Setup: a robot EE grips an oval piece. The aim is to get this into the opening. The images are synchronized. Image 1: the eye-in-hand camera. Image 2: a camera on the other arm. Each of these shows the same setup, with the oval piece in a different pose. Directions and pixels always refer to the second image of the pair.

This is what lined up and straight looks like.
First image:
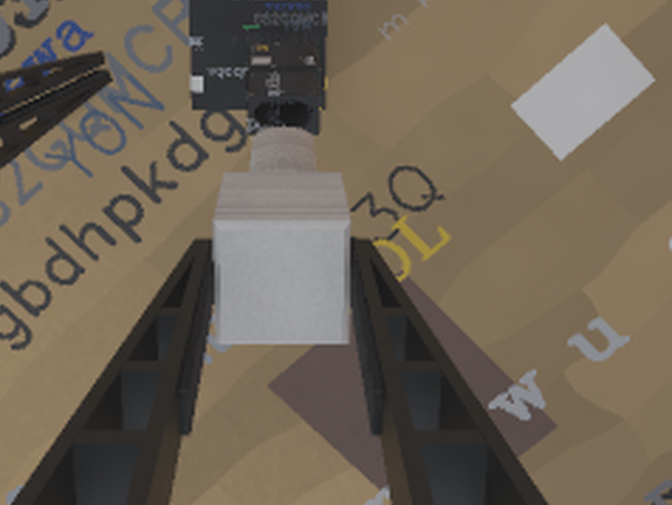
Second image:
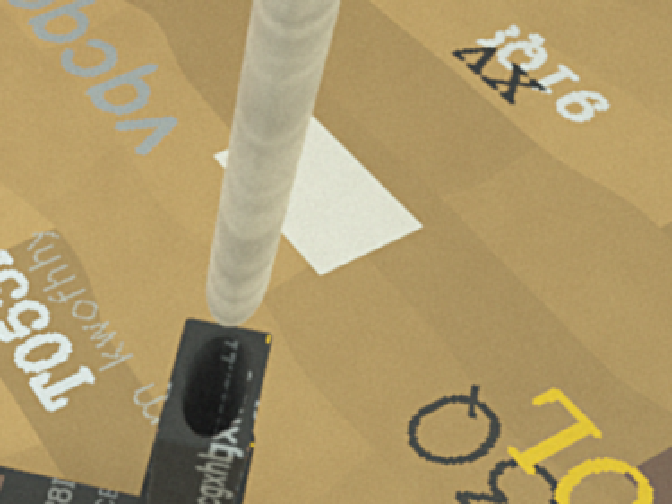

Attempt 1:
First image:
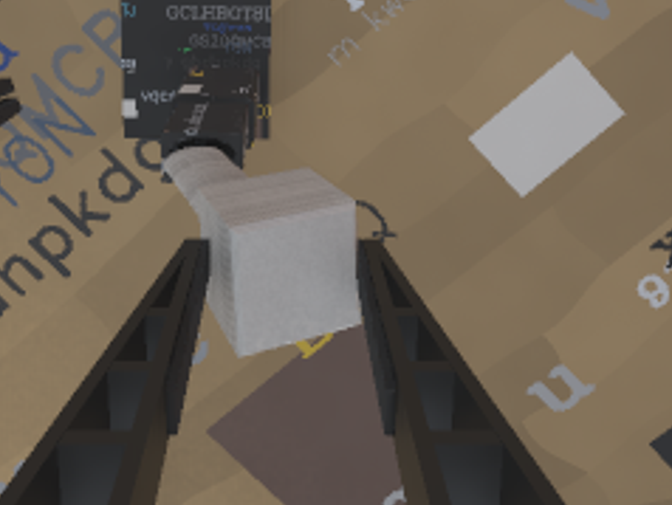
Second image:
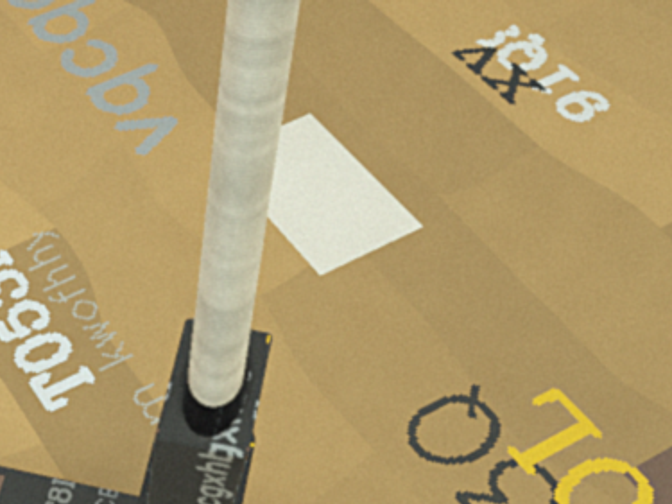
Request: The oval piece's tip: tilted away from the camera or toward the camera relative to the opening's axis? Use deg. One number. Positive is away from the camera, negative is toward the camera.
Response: -21
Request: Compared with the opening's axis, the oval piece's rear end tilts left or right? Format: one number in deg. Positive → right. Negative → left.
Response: -4
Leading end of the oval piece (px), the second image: (216, 373)

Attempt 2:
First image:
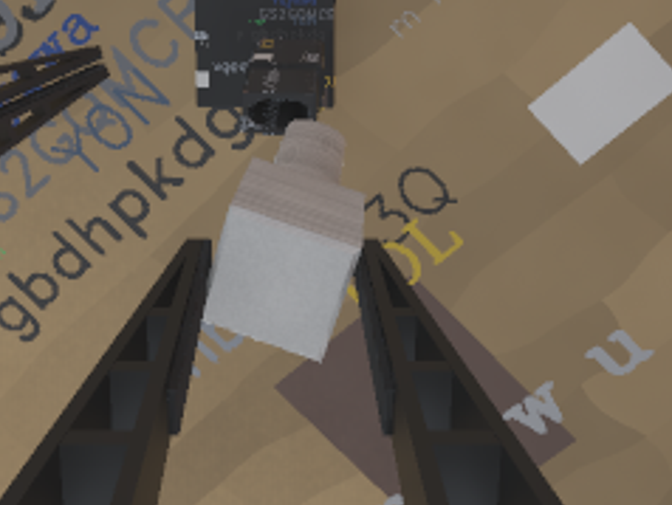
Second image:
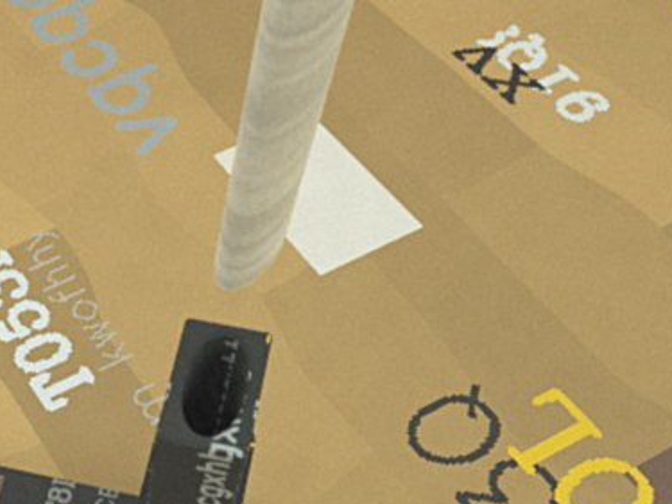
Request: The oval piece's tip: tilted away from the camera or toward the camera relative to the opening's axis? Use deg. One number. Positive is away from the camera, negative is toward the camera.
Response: 4
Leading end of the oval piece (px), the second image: (251, 244)

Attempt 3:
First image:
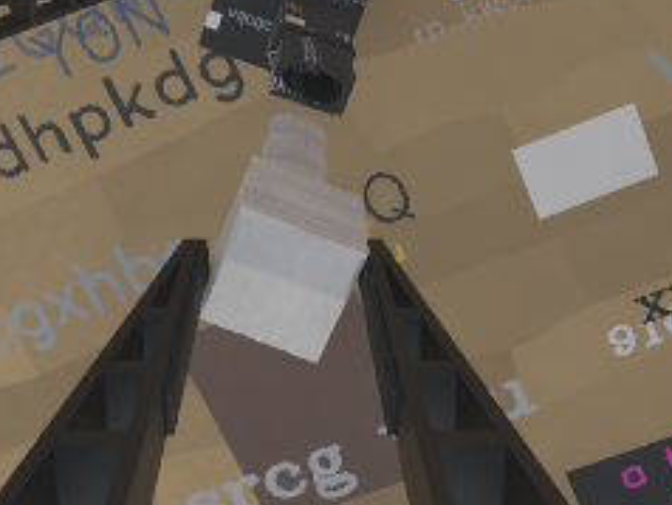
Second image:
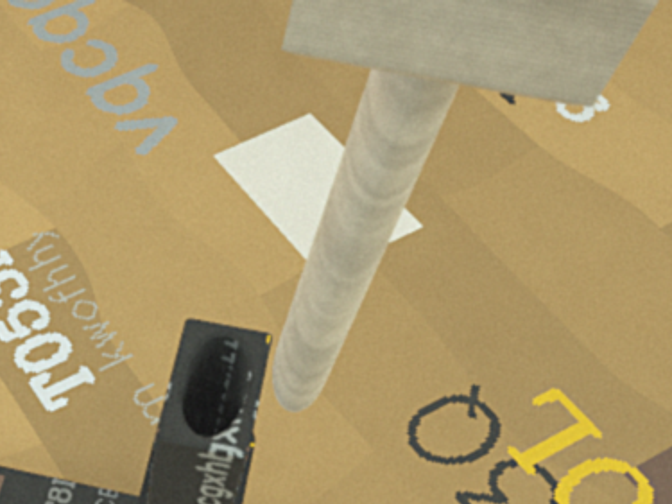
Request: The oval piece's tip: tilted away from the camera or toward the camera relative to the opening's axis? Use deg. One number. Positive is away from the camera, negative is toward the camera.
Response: 2
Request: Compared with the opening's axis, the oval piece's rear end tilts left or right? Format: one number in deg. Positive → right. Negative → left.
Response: 1
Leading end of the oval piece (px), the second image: (302, 360)

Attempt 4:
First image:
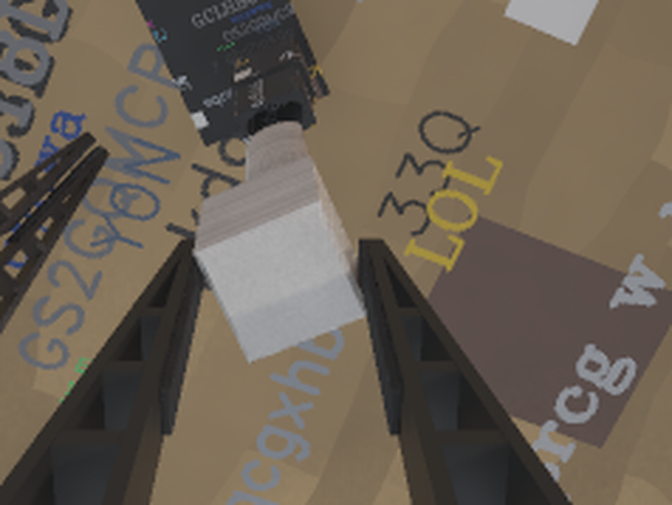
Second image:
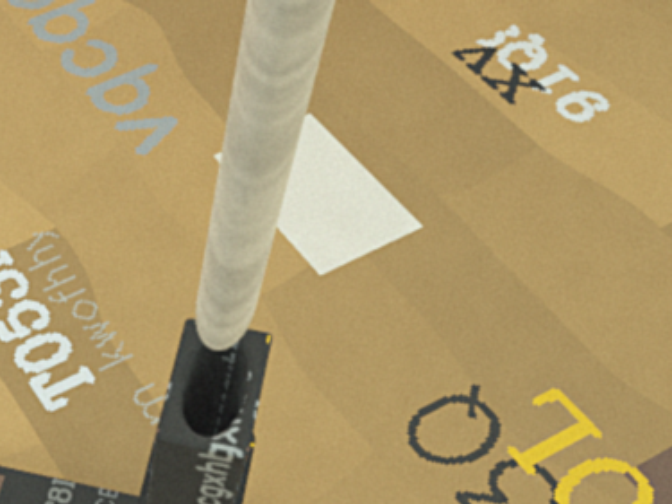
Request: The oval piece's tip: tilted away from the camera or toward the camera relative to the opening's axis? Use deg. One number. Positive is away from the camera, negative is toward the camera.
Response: 0
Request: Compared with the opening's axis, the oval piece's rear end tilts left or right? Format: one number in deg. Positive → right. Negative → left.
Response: 0
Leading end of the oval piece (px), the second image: (227, 298)
